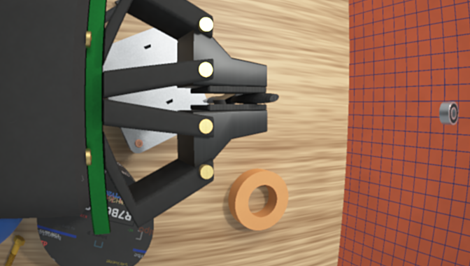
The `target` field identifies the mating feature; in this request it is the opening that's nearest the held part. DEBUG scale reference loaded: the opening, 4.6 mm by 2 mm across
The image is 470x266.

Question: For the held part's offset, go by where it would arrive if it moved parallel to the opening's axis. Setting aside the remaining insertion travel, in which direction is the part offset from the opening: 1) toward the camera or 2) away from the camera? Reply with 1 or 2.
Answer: 2

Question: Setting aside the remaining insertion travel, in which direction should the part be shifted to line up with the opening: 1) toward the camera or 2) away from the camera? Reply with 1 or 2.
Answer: 1
